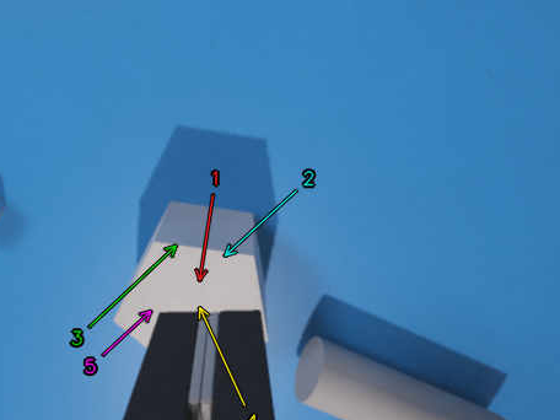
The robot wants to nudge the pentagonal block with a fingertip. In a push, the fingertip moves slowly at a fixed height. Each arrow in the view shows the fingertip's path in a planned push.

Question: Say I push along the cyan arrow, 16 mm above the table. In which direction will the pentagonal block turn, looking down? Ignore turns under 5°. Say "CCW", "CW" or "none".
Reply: none
